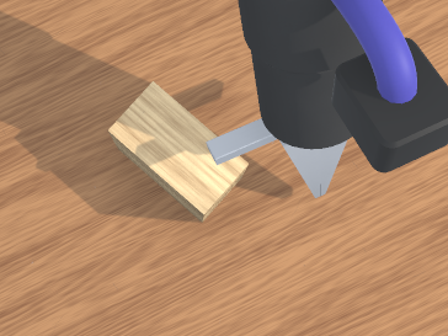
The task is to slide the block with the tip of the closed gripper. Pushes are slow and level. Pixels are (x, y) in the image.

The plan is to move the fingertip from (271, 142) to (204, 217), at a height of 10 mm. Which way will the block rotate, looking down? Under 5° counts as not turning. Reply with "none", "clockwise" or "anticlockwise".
clockwise
